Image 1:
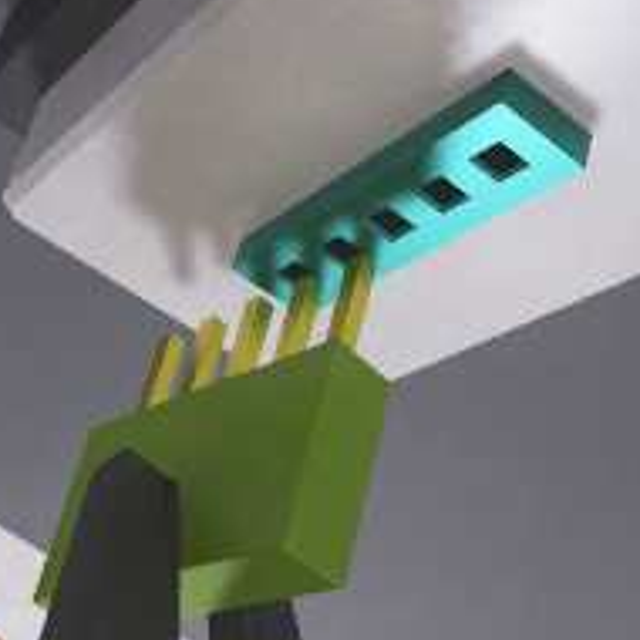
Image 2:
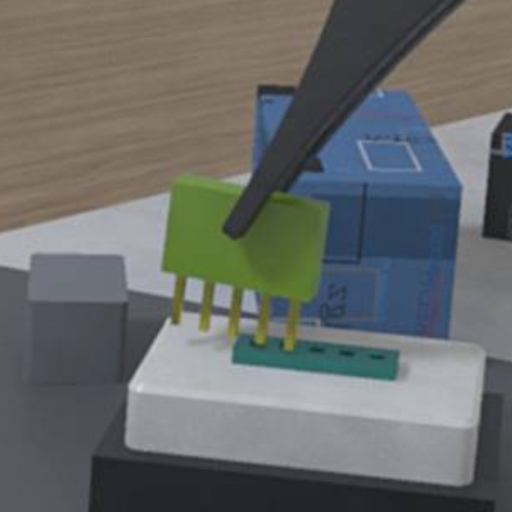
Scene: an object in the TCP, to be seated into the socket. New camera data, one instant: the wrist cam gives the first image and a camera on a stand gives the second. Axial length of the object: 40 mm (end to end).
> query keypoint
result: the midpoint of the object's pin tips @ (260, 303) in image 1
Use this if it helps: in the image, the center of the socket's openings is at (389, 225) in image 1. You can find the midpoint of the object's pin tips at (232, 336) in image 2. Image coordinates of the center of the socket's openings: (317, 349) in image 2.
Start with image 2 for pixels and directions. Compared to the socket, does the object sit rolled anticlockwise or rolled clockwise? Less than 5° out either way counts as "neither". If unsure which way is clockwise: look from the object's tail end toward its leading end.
Clockwise
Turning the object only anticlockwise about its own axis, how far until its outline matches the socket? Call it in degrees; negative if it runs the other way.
9
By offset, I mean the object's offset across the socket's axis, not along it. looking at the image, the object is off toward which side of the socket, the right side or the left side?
the left side
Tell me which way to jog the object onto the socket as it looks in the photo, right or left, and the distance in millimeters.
Right, 23 millimeters
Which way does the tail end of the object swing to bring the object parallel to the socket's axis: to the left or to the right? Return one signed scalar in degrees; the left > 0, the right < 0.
3
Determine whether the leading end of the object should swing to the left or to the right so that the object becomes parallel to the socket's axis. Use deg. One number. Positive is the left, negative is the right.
-3
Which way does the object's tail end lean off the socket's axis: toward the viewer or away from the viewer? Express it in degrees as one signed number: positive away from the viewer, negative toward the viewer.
1
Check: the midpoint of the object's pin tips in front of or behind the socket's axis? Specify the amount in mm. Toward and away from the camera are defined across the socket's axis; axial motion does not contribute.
Behind, 3 mm
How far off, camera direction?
3 mm too far from the camera.
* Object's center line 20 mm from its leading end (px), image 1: (219, 443)
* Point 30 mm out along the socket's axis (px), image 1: (324, 469)
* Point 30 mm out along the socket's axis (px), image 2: (325, 240)
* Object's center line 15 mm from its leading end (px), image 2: (239, 281)
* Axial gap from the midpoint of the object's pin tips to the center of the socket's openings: 1 mm
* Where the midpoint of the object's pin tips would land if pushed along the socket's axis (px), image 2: (231, 339)
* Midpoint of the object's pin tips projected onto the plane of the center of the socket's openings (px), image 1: (262, 296)
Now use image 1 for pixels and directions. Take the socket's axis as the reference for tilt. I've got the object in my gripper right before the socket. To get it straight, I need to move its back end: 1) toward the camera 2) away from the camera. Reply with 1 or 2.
2
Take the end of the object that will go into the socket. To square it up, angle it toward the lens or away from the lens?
Toward the lens
